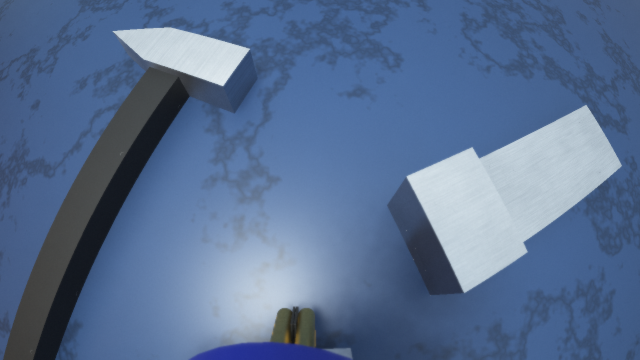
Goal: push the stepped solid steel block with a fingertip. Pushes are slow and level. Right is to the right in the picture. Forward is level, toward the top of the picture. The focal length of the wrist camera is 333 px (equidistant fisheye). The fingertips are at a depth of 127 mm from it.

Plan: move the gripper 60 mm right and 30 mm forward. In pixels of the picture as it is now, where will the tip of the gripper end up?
[434, 248]

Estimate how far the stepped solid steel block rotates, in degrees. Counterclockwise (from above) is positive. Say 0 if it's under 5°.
0

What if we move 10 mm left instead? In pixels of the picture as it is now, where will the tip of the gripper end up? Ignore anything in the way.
[272, 322]

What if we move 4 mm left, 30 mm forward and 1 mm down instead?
[287, 251]

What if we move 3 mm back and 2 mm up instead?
[296, 331]

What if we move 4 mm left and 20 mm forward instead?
[287, 276]
